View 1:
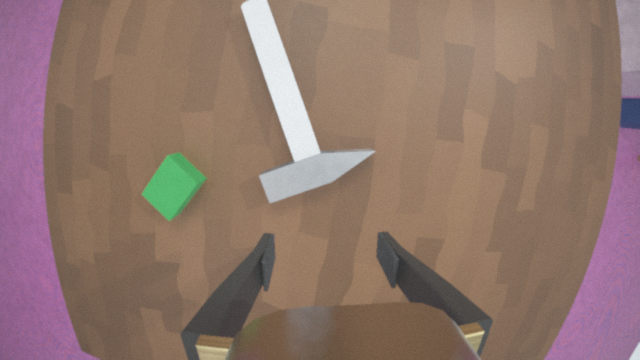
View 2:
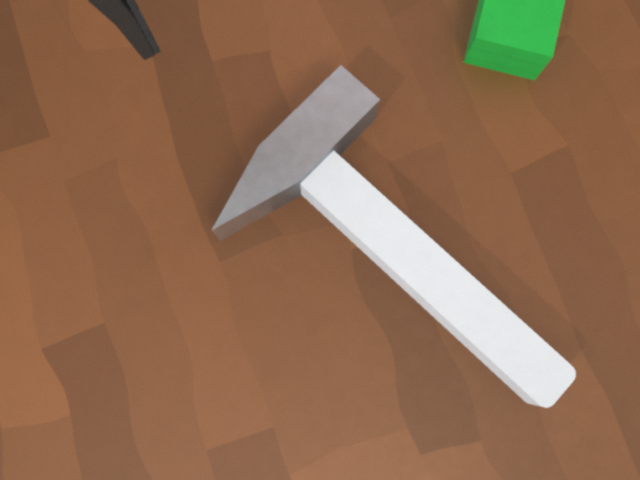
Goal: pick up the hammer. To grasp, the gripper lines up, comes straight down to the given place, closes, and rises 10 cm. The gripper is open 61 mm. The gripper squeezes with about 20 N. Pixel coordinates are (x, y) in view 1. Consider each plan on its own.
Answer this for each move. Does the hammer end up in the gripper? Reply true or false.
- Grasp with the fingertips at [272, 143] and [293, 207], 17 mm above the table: true
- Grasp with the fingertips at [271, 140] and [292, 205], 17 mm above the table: true
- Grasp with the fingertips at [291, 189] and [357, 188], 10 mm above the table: false
